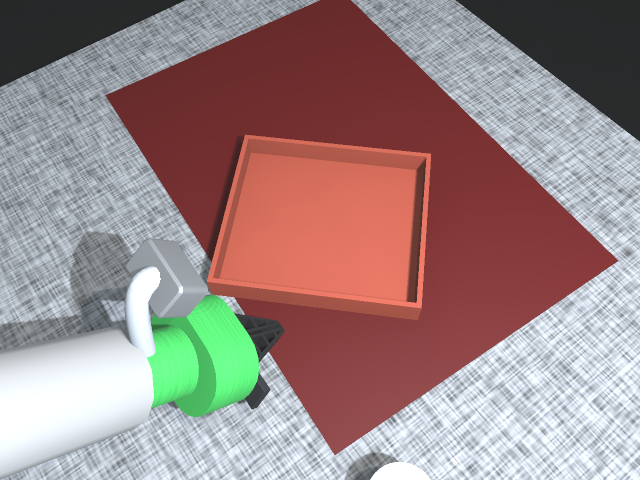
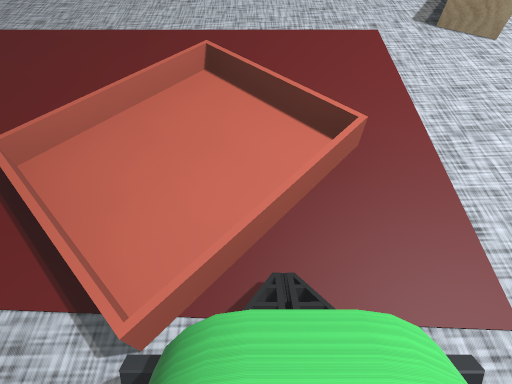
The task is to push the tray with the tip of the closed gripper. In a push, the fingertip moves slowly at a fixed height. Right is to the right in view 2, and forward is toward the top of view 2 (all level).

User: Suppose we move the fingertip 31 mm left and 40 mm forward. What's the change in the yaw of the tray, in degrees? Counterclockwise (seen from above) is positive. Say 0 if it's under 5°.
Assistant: 0
